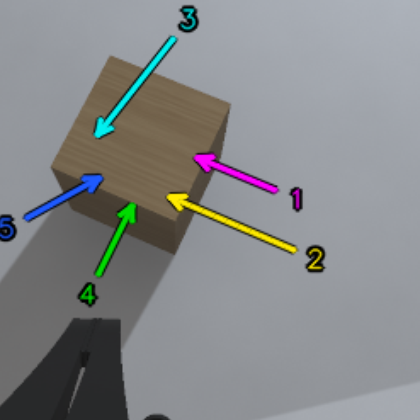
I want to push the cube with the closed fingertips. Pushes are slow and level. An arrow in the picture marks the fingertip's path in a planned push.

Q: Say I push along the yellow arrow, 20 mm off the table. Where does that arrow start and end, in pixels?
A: From (294, 250) to (170, 197)

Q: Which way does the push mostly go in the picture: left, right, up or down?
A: left

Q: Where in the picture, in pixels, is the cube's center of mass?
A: (144, 161)

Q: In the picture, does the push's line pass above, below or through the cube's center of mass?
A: Below it

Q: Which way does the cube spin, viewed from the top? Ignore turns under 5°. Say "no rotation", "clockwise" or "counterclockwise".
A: clockwise
